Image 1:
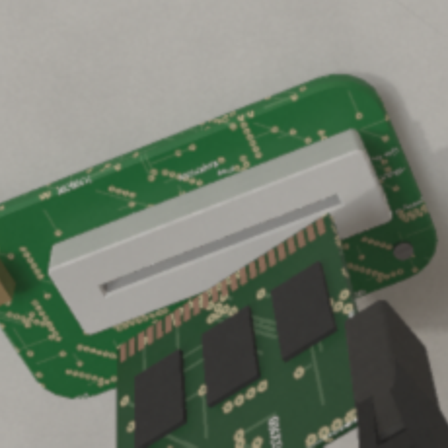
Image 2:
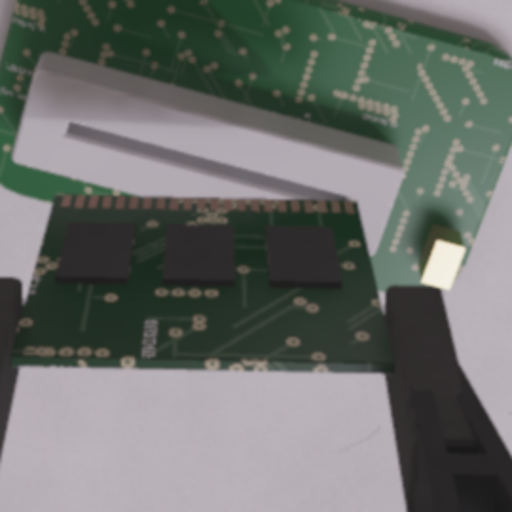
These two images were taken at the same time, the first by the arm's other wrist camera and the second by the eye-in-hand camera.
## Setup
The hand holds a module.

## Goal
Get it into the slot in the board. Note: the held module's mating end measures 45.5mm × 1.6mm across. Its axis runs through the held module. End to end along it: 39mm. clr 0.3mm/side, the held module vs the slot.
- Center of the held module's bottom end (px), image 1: (222, 283)
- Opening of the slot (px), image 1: (220, 246)
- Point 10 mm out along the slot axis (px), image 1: (223, 283)
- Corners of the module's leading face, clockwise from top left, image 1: (118, 345), (326, 212), (331, 217), (124, 350)
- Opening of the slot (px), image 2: (207, 166)
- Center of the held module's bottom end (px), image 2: (206, 201)
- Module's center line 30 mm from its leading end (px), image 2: (203, 319)
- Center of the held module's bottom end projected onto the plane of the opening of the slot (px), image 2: (208, 166)
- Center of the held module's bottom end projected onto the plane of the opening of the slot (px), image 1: (220, 246)

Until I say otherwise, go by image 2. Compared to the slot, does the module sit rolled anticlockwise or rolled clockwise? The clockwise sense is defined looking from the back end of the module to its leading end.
Anticlockwise

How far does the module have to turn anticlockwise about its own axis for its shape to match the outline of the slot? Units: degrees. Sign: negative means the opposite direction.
-15

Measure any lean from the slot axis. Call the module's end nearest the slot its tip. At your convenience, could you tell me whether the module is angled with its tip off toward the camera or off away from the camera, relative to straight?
Away

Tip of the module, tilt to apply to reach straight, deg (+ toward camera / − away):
5°

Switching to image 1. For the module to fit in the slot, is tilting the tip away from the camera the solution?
Yes

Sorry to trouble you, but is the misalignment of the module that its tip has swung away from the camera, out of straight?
No
